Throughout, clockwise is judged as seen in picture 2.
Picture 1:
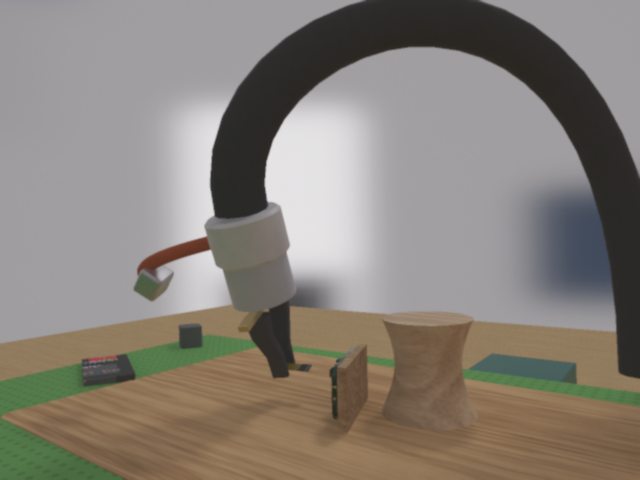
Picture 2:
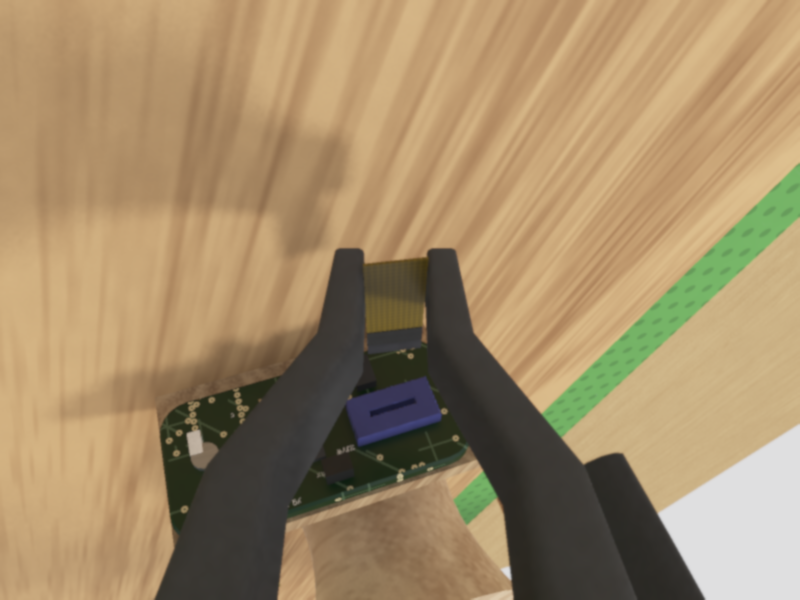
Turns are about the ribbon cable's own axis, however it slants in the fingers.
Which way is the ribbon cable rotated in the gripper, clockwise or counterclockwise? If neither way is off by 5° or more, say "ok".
counterclockwise

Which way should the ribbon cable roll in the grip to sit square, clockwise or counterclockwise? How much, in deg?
clockwise, 8°
